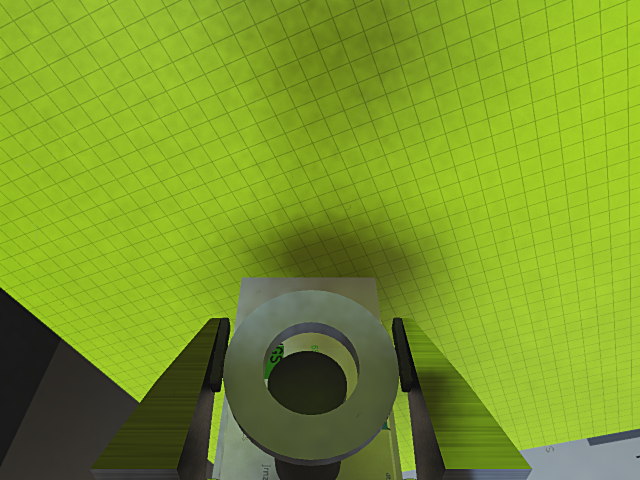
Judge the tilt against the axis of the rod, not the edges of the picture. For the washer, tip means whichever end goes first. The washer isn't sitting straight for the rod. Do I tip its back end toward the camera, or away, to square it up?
Away
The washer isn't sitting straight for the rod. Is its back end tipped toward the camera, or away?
Toward
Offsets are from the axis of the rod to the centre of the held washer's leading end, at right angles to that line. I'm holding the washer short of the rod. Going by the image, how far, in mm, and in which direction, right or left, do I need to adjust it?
1.1 mm, left
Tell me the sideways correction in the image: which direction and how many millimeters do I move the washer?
Left, 1.1 mm
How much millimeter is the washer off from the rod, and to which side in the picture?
1.1 mm to the right
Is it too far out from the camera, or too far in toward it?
Too far in toward the camera, 0.6 mm.
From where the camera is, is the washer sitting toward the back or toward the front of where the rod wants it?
front
